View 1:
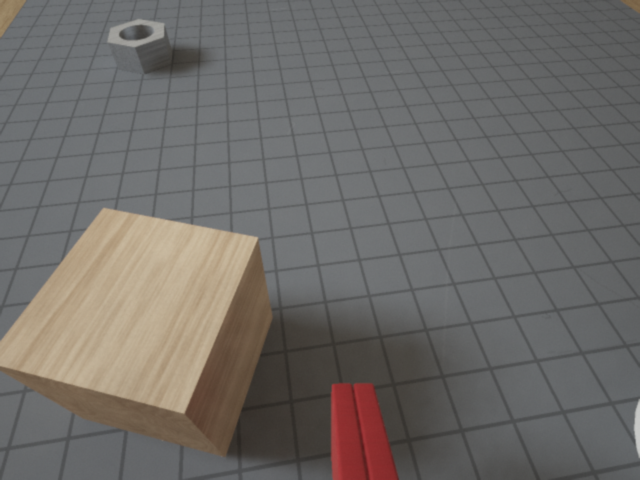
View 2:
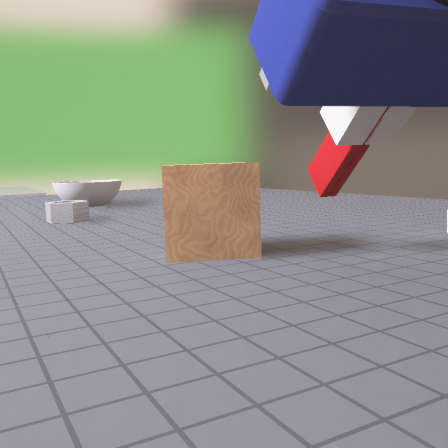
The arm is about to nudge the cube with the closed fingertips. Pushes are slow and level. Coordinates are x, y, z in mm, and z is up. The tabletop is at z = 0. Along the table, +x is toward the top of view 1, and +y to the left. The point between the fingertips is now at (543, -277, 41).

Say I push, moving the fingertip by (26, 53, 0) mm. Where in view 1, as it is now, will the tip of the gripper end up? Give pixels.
(177, 329)

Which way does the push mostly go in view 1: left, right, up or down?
left

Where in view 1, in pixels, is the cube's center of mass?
(165, 333)

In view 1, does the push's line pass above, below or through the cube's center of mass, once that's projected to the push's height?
Through it

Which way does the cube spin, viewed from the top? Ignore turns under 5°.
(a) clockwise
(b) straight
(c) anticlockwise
b

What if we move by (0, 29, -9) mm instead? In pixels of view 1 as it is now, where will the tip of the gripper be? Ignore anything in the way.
(250, 425)
